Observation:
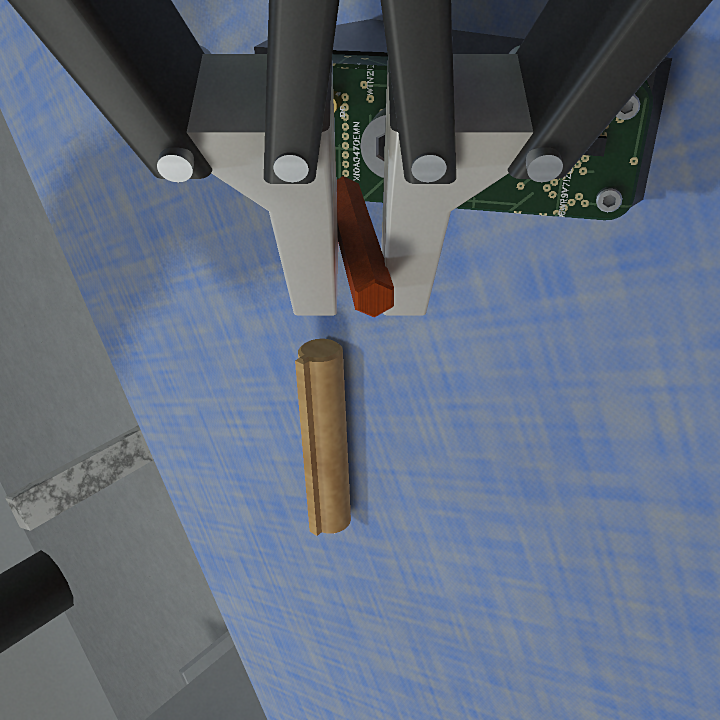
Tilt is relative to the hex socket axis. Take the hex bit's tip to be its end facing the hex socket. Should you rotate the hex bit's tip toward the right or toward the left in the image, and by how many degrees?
Toward the right, 21°
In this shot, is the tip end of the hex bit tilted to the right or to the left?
It's tilted to the left.
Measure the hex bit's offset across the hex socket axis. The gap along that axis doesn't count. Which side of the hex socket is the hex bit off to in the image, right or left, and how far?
Left, 5 mm
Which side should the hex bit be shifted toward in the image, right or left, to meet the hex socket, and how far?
Right, 5 mm
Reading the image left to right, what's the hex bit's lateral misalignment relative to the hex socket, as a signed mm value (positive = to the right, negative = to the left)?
-5 mm
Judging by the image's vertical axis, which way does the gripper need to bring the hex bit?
Up
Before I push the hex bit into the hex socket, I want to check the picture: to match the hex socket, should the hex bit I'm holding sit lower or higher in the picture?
higher
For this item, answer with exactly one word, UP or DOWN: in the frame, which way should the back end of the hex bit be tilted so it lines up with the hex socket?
UP
